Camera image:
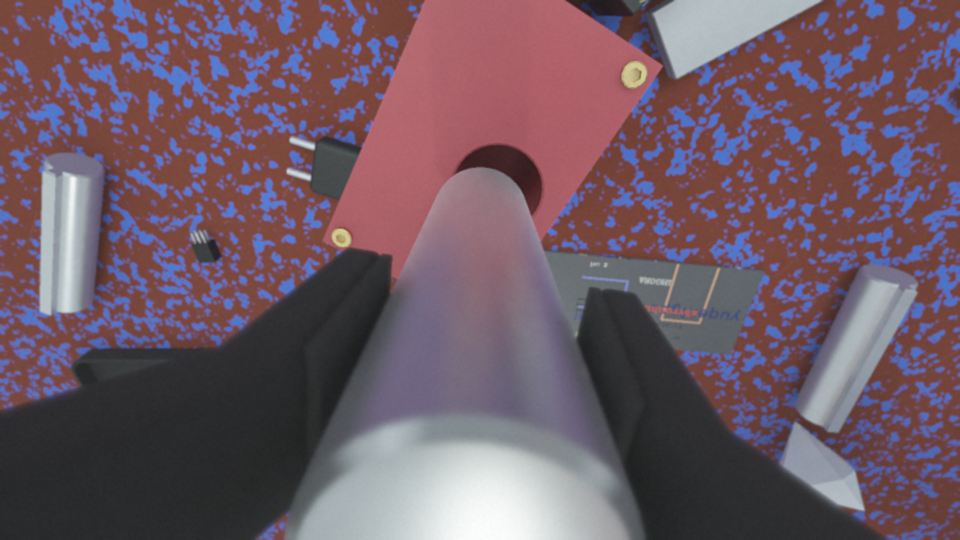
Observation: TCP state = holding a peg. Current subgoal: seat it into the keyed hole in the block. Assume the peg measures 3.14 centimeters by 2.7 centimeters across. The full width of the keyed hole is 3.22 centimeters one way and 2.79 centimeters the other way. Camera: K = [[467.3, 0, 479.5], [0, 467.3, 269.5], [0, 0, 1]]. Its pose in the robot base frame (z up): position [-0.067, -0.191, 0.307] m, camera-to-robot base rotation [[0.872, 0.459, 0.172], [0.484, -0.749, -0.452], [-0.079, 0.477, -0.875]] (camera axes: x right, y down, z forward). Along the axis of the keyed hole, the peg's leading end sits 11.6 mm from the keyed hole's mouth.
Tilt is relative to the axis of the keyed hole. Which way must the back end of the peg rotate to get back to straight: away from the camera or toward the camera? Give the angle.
Away from the camera, 8°

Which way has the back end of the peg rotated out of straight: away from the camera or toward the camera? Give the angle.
Toward the camera, 8°

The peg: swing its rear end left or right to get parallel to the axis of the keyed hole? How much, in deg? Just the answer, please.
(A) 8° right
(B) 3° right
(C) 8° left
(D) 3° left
D

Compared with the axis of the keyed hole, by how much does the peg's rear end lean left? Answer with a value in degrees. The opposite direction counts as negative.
-3

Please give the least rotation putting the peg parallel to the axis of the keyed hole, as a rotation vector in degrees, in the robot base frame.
[9, 0, 0]

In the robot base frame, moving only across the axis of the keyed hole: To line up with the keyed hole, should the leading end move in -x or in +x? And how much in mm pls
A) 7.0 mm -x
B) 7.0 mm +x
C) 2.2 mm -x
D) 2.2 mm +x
D

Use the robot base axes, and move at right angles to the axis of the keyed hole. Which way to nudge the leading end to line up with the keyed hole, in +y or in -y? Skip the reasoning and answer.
+y

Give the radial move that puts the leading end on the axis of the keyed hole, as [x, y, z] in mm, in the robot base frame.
[2.2, 4.8, 0.0]

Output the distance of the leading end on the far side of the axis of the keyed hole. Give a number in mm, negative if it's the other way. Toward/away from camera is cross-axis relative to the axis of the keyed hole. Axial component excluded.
3.8

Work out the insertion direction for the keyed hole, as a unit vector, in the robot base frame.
[0.00, 0.00, -1.00]

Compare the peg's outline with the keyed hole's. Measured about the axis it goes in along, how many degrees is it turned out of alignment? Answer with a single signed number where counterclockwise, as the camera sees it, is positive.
+22 degrees

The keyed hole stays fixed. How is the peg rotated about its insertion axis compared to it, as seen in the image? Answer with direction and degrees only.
counterclockwise 22 degrees

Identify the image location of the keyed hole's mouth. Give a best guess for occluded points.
x=497, y=190

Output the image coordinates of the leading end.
x=480, y=213

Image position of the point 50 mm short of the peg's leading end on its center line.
x=477, y=277

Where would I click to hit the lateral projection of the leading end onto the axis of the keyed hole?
x=495, y=203

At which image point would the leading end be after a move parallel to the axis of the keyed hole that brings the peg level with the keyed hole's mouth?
x=483, y=199
